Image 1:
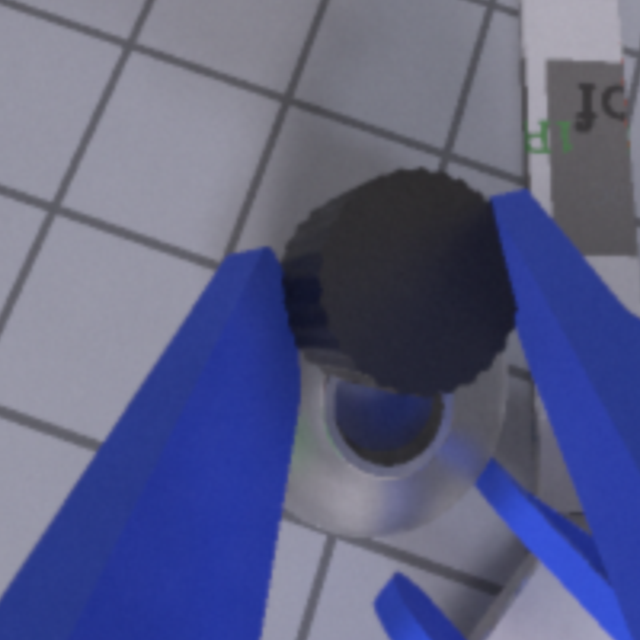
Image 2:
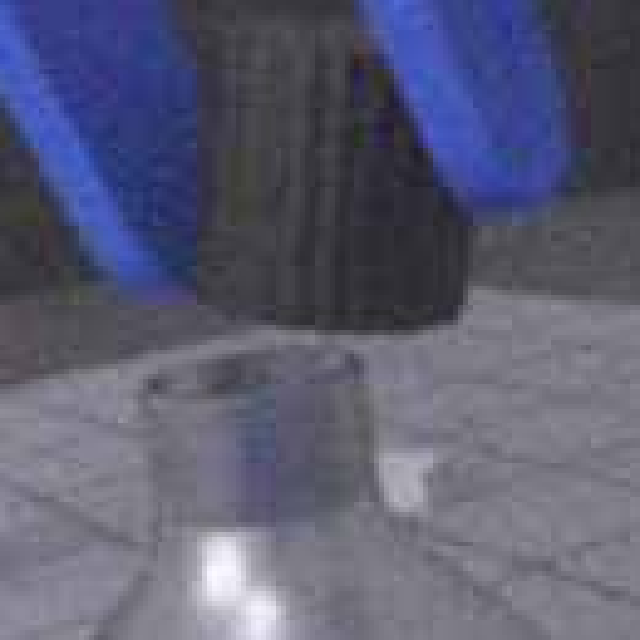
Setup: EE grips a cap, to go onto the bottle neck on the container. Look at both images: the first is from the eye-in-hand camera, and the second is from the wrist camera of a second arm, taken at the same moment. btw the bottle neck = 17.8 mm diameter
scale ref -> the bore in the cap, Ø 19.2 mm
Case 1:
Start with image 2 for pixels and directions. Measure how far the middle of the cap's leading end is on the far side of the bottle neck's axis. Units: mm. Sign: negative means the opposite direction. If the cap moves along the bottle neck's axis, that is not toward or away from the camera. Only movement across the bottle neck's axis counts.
13.4
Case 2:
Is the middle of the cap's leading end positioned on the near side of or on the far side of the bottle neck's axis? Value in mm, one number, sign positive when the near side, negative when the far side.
-13.4
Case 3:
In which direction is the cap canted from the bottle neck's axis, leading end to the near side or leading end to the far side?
far side
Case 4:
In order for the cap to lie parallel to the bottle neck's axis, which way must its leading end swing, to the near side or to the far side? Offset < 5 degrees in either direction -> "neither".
near side
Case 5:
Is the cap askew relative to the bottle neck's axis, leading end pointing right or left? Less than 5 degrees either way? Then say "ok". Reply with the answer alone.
left
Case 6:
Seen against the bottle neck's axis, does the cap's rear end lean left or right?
right
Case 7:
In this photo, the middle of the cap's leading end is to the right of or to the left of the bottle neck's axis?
right
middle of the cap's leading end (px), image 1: [363, 284]
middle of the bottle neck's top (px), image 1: [389, 403]
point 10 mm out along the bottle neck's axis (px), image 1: [397, 415]
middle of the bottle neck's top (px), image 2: [249, 371]
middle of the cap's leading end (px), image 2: [326, 294]
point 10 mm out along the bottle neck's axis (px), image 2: [230, 243]
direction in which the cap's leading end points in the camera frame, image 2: [-0.05, 0.93, 0.36]
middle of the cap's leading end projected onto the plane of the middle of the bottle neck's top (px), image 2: [331, 328]
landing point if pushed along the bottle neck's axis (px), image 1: [362, 284]
